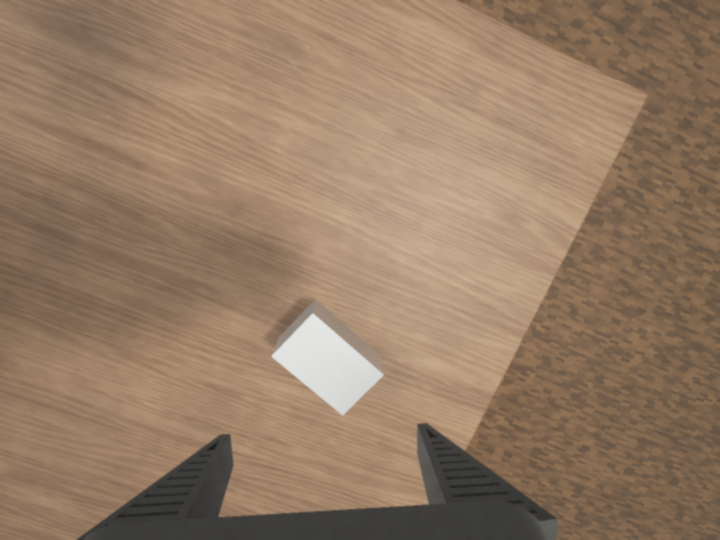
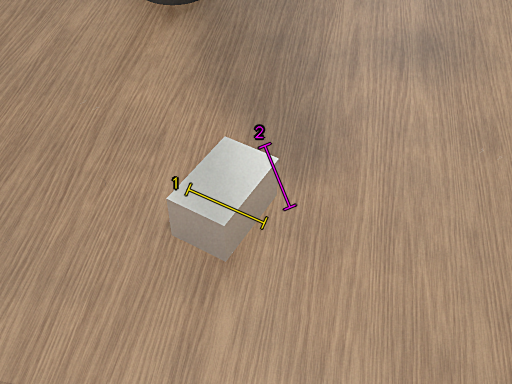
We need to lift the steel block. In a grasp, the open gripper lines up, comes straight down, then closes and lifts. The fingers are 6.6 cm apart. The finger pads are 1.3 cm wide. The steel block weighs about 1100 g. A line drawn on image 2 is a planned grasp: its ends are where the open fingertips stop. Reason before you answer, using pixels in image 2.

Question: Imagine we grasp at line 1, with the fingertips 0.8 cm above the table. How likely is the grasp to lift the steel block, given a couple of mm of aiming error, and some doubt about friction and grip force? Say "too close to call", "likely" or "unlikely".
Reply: Open fingertips: (188, 189) and (264, 223)
Way in: clear.
The fingers overlap it by 3.2 cm from their tips.
Width at the pads: 4.6 cm
Once gripped, the pads press on it head-on.
Weight: about 1100 g
Center of mass: (225, 196), 0.2 cm horizontally from the middle of where it's gripped
The pads can hold that.
Answer: likely
